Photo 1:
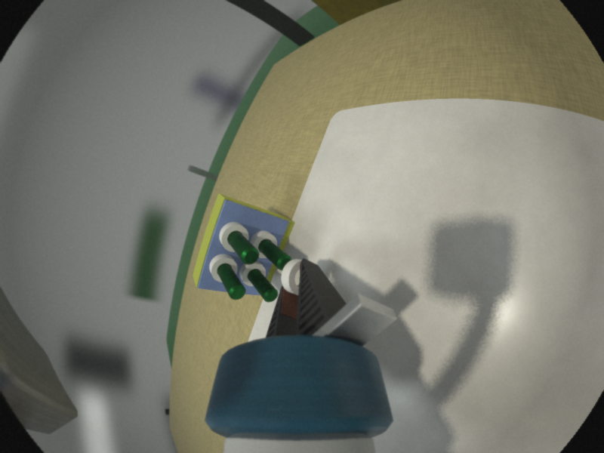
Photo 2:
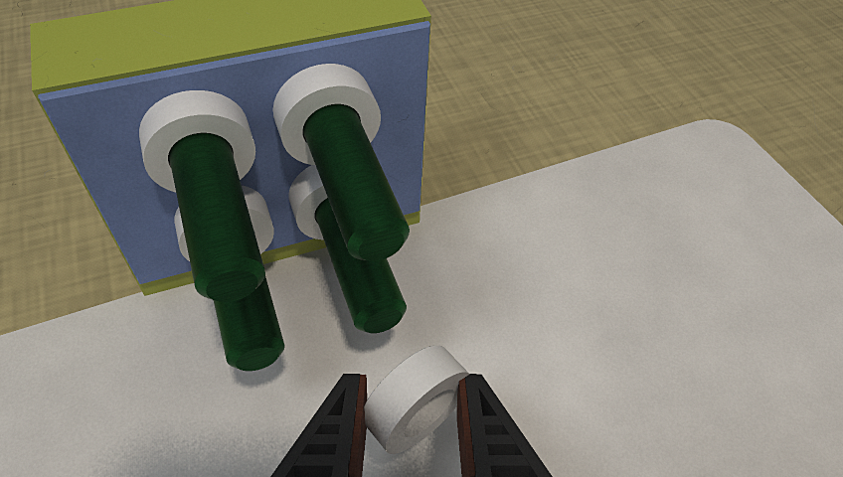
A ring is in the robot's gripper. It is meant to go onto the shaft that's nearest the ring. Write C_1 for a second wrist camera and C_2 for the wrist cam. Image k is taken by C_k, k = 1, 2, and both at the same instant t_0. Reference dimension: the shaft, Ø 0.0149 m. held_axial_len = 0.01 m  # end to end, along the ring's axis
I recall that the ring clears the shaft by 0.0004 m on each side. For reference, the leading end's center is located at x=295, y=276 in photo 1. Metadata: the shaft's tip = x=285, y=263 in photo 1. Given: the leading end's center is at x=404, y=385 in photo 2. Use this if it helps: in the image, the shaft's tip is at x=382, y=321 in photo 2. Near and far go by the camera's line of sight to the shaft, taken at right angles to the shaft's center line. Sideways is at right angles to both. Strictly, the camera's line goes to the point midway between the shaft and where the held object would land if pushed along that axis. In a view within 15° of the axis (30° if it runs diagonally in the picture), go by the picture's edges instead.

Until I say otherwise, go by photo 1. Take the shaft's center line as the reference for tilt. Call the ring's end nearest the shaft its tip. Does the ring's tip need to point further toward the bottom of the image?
No
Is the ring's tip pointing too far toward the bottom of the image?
Yes
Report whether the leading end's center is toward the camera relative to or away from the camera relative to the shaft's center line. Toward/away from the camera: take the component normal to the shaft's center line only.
toward
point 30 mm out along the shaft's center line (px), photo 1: x=305, y=281
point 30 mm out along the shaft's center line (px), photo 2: x=422, y=423
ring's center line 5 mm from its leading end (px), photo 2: x=417, y=399
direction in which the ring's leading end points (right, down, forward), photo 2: [-0.64, -0.61, 0.47]
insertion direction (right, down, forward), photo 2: [-0.35, -0.75, 0.56]
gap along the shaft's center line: 20 mm
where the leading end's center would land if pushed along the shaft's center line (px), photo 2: x=378, y=317
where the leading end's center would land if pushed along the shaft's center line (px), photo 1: x=282, y=264
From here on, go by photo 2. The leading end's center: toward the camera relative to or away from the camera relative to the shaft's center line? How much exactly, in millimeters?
toward, 3 mm
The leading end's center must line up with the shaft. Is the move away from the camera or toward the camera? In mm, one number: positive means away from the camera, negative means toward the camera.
3
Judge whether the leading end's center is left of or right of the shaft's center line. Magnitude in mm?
left, 1 mm
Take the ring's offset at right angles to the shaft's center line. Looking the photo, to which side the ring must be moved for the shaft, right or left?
Right
